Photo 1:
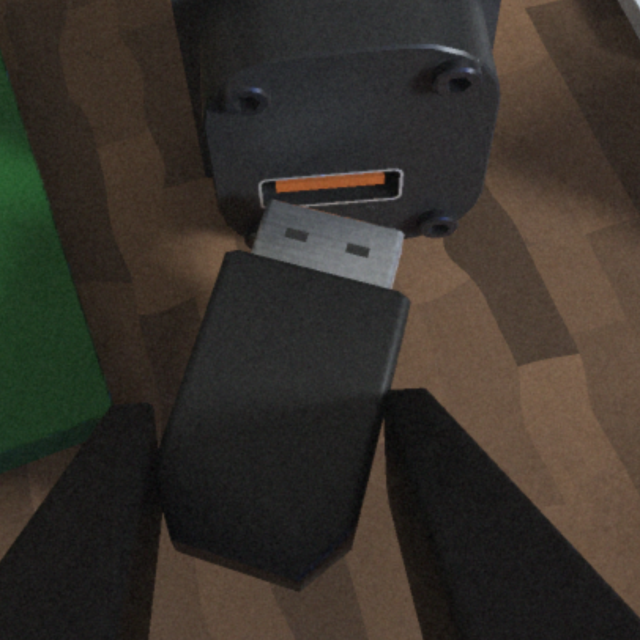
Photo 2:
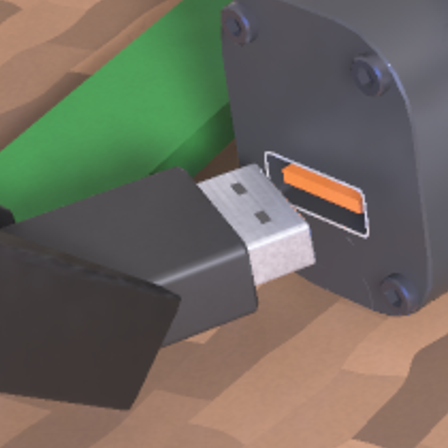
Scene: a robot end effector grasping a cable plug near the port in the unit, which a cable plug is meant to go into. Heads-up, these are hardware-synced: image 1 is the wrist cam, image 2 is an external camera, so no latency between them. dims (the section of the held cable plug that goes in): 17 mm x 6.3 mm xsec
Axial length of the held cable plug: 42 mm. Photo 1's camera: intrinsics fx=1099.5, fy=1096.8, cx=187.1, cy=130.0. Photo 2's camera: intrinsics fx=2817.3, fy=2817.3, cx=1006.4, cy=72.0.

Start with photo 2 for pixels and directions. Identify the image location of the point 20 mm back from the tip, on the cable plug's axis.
[130, 269]
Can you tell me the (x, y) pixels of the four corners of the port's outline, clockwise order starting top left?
[265, 151], [361, 192], [367, 236], [272, 195]
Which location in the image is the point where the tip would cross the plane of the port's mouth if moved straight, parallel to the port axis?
[316, 194]
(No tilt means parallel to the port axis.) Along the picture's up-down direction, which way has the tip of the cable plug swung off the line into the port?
Downward
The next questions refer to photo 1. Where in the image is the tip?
[334, 225]
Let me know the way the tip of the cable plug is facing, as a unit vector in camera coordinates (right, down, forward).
[0.31, -0.82, 0.47]
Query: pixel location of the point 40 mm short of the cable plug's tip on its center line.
[240, 550]
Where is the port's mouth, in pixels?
[330, 189]
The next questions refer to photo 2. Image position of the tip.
[285, 212]
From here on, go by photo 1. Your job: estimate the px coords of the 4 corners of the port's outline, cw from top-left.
[260, 181], [400, 169], [398, 197], [264, 208]
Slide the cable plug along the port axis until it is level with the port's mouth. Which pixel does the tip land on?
[330, 189]
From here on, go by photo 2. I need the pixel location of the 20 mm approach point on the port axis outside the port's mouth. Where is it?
[192, 265]
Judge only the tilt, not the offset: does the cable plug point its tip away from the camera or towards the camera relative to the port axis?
towards
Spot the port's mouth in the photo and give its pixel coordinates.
[316, 194]
